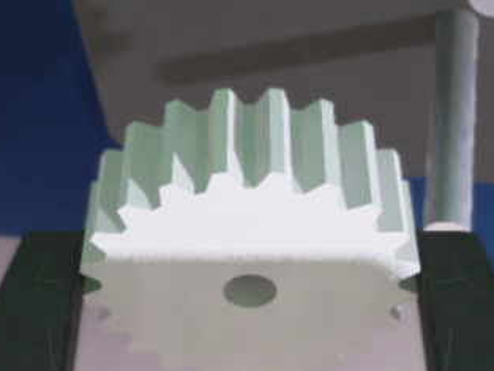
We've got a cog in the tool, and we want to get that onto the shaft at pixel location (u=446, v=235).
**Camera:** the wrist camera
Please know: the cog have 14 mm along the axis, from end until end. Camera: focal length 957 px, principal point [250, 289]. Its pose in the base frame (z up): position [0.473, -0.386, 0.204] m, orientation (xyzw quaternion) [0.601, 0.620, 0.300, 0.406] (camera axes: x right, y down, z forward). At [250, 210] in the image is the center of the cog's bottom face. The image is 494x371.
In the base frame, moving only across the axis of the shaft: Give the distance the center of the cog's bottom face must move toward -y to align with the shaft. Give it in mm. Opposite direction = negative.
-26.6
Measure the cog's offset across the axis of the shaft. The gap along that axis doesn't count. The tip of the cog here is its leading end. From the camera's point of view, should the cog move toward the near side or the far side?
Toward the far side.
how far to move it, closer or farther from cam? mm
farther, 8.9 mm
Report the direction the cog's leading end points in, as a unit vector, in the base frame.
[0.13, -0.15, -0.98]
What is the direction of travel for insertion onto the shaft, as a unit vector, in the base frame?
[0.00, 0.00, -1.00]
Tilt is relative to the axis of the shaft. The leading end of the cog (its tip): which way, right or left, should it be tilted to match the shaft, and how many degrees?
Right, 8.4°
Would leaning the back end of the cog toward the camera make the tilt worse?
Yes
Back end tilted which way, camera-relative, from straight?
Toward the camera.
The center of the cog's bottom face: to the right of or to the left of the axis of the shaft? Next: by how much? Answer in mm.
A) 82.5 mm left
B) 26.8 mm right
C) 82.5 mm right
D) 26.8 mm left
D
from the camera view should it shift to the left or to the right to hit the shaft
to the right
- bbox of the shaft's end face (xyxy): [422, 222, 469, 248]
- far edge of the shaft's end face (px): [442, 247]
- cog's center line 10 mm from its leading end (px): [250, 269]
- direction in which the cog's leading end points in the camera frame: [0.00, -0.79, 0.61]
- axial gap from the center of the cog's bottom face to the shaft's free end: 5.3 mm
